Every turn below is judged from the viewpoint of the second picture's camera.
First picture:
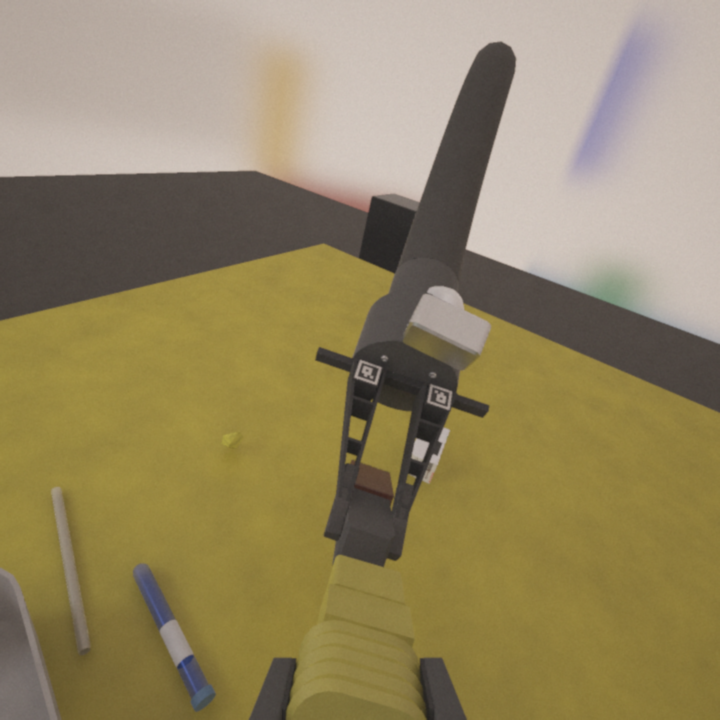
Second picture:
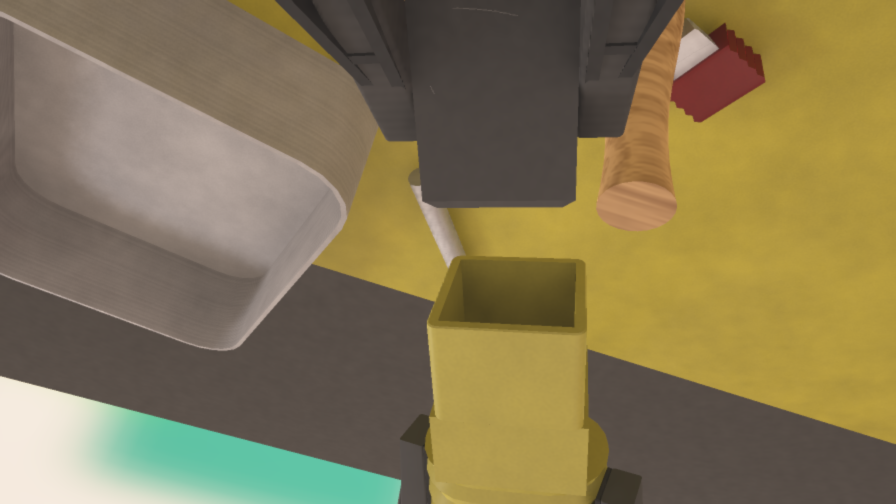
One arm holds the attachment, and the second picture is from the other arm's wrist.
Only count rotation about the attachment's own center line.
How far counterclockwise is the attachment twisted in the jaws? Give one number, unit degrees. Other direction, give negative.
+16.1

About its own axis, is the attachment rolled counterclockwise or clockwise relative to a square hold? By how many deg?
counterclockwise, 16.1°
